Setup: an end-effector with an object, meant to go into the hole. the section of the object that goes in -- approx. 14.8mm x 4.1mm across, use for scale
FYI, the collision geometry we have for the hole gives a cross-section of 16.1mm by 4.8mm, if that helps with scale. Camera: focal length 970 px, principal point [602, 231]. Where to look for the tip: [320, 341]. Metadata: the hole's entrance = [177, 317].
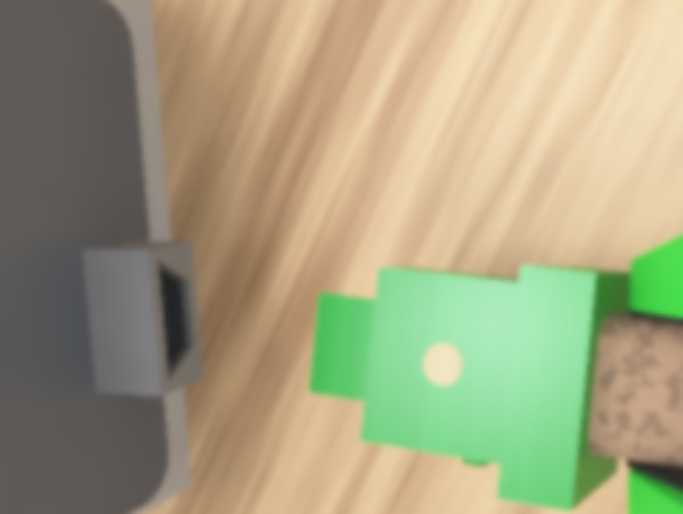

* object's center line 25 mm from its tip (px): [479, 363]
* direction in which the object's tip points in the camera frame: [-0.96, -0.10, 0.25]
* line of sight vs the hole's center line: 51 deg
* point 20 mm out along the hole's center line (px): [291, 320]
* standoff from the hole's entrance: 24.7 mm
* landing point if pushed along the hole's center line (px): [178, 335]
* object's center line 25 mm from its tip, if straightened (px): [479, 346]

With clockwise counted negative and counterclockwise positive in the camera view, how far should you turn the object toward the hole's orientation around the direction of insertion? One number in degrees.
+9°

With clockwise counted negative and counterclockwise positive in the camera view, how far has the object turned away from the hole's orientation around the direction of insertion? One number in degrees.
-9°

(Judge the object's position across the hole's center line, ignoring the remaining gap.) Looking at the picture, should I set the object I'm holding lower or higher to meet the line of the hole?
higher

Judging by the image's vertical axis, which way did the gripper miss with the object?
Down

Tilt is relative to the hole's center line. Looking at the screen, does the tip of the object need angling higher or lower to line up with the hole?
Lower
